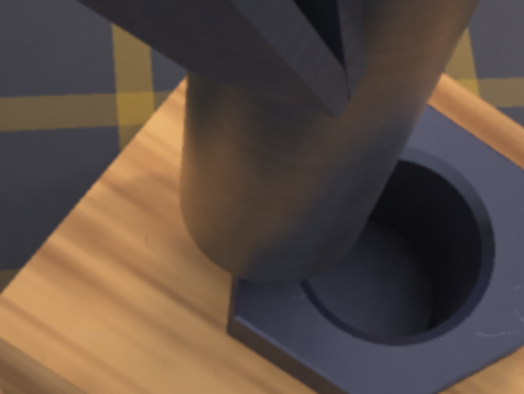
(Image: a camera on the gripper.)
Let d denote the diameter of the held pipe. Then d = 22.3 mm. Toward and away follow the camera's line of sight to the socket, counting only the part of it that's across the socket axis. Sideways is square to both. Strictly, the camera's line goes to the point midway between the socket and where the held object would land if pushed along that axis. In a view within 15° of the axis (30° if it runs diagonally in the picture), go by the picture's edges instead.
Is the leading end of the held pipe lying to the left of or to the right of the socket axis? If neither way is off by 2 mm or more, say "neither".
Left
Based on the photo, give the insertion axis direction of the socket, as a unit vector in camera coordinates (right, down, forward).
[-0.34, 0.37, 0.86]
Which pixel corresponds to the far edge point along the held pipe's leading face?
(322, 120)
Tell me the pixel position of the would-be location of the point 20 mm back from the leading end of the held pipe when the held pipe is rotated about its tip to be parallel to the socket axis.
(301, 135)
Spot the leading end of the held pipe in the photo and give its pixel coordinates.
(276, 193)
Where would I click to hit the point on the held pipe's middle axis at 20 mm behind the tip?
(293, 133)
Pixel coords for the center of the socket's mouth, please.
(395, 242)
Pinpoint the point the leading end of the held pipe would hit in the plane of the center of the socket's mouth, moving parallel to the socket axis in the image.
(275, 195)
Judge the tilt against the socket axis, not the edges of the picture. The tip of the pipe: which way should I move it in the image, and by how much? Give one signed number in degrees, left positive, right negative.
2.3°
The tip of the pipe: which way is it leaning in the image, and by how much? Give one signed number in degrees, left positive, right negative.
-2.3°
